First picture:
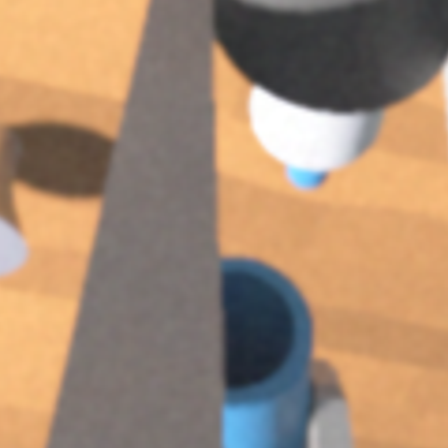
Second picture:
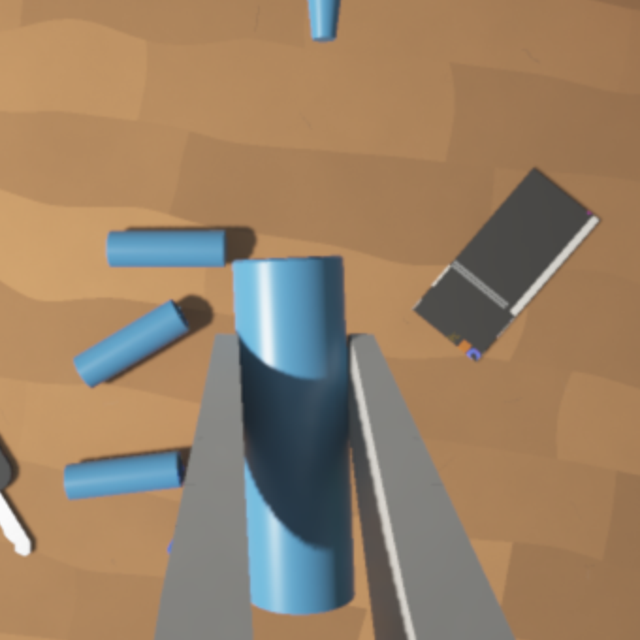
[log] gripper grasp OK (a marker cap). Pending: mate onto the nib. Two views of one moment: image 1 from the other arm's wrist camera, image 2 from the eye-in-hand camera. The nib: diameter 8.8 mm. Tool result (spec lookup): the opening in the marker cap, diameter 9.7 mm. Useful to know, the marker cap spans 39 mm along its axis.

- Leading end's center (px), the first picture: (231, 328)
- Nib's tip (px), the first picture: (308, 170)
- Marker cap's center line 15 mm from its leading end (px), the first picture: (232, 402)
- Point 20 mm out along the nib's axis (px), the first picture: (287, 299)
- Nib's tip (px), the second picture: (324, 39)
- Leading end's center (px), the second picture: (287, 257)
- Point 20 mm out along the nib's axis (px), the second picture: (322, 221)
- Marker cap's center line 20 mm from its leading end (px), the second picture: (294, 432)
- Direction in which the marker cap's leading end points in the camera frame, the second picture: [-0.05, -0.99, -0.09]
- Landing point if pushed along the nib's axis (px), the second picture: (288, 38)
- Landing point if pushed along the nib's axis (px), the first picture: (246, 178)
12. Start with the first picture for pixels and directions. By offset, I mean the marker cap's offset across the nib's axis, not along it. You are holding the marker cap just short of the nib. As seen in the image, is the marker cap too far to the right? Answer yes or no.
No
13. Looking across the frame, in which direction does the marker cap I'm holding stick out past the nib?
To the left.
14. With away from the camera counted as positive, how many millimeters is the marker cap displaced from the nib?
-1.1 mm
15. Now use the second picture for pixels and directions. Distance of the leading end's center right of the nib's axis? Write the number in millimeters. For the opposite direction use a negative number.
-3.9
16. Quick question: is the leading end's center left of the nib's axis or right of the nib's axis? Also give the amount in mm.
3.9 mm left
